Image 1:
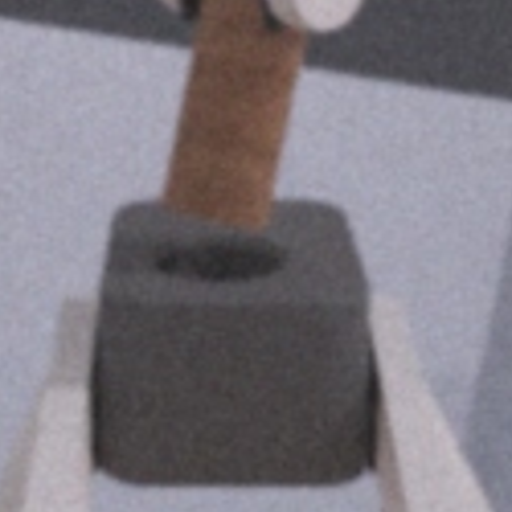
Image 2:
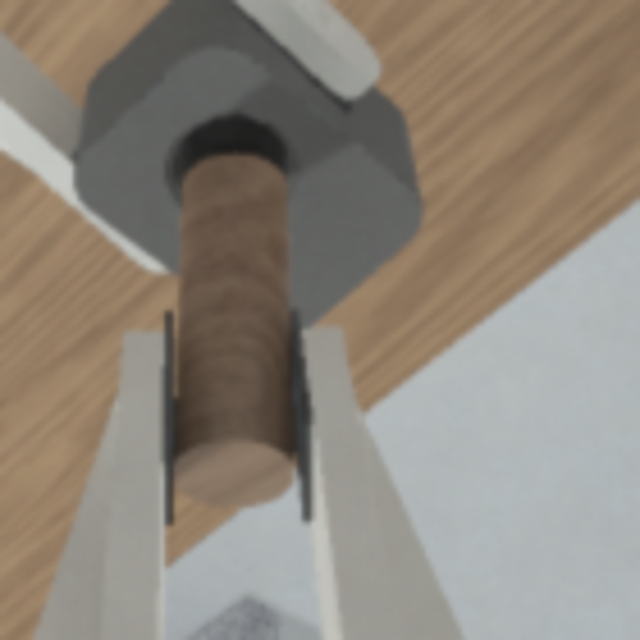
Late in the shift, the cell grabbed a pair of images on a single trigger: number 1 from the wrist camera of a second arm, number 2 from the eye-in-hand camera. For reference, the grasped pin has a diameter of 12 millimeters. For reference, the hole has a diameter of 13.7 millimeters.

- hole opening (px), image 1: (218, 257)
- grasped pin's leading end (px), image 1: (213, 215)
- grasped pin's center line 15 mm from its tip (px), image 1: (241, 80)
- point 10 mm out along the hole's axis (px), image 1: (218, 168)
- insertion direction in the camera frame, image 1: [0.00, 0.99, 0.11]
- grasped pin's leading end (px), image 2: (235, 189)
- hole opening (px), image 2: (232, 170)
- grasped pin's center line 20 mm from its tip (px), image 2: (234, 335)
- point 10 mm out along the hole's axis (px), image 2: (232, 219)
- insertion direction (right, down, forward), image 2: [0.01, -0.40, 0.91]
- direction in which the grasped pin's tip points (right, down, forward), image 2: [0.02, -0.64, 0.77]
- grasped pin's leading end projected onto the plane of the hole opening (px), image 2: (235, 167)
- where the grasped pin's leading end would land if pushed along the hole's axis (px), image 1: (213, 257)
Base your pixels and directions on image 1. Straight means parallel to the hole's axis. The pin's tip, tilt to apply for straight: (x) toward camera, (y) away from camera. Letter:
y
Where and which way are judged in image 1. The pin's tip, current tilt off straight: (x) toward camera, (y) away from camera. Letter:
x
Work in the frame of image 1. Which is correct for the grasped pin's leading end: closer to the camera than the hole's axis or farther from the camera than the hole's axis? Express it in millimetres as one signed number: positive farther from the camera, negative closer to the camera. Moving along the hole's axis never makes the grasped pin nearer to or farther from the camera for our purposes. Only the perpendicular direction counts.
0.0
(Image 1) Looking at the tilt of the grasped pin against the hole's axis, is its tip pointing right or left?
left
